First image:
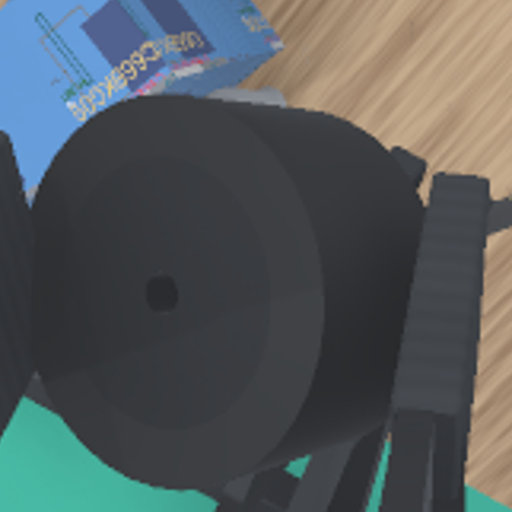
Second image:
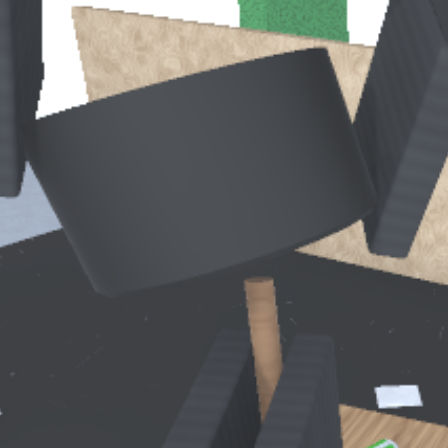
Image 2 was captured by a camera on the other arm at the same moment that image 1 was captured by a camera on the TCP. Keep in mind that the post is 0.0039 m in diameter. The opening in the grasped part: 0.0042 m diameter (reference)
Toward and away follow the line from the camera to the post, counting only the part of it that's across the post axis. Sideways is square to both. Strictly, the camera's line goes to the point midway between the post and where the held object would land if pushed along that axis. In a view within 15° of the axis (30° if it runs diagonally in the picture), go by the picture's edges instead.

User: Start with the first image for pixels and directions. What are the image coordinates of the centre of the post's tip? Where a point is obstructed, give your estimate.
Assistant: (329, 270)
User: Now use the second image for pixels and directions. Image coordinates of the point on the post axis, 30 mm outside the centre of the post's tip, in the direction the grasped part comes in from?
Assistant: (232, 50)
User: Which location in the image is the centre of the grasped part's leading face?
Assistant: (244, 244)
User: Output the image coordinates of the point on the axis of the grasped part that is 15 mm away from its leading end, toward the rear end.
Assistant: (198, 135)
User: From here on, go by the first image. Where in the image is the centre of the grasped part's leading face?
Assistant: (299, 280)
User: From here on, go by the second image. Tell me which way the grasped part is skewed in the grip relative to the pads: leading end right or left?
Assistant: right
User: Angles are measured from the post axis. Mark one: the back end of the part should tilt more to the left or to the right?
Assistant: right
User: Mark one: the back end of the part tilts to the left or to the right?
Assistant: left
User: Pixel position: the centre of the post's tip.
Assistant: (258, 279)
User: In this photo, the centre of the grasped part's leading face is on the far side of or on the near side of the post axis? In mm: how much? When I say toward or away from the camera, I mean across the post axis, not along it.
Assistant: near side, 0.8 mm
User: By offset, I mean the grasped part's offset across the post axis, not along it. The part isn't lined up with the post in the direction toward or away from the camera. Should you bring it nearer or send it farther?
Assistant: Farther
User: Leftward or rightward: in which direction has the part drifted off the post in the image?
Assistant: Leftward
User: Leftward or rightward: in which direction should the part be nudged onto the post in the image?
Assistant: Rightward
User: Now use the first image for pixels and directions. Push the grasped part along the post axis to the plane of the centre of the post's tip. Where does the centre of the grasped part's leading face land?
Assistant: (316, 274)
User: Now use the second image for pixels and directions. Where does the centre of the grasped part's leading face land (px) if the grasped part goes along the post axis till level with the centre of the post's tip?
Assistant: (248, 281)
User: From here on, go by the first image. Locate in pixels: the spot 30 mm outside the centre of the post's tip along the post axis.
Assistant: (205, 309)
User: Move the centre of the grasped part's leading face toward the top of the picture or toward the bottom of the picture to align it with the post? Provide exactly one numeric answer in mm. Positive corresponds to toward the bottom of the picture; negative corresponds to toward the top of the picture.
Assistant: 0.0
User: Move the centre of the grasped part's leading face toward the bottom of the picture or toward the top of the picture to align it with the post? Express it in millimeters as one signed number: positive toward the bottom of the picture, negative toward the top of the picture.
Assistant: 0.0
